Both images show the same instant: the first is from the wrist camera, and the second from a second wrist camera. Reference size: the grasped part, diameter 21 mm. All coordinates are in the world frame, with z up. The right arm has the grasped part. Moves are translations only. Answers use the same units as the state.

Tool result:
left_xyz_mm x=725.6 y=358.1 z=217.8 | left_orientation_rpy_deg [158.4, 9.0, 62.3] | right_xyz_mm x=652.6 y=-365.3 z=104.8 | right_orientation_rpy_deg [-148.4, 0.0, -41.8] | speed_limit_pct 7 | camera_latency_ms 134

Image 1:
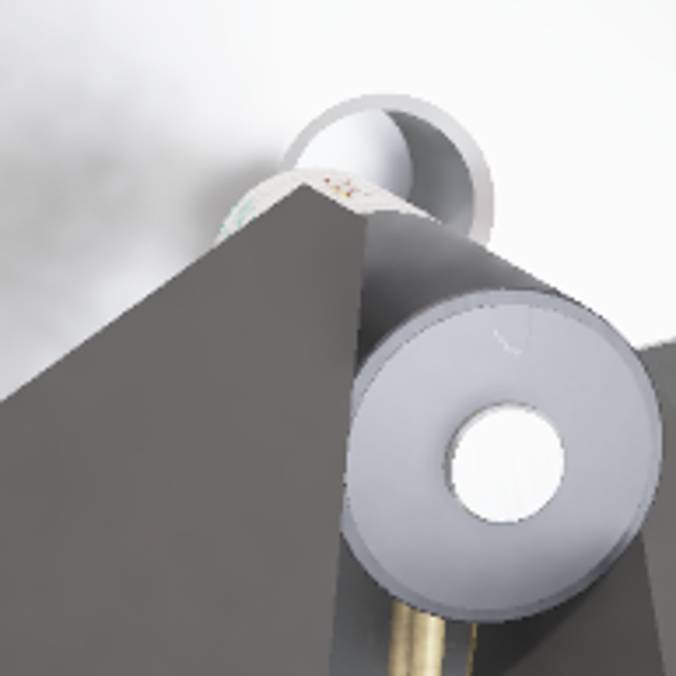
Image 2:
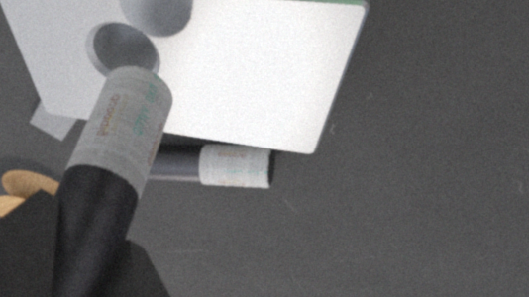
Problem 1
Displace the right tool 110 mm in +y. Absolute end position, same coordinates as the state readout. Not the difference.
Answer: x=652.6 y=-255.3 z=104.8
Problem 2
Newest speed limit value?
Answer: 7%
